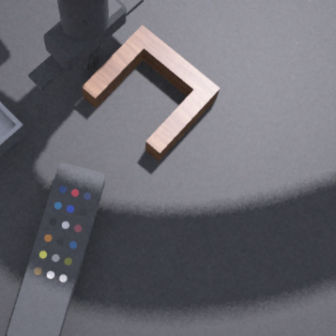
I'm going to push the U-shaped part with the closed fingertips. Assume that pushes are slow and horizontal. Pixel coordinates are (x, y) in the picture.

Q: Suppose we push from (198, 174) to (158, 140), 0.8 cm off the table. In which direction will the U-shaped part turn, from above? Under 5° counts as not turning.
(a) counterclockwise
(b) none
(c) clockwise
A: c
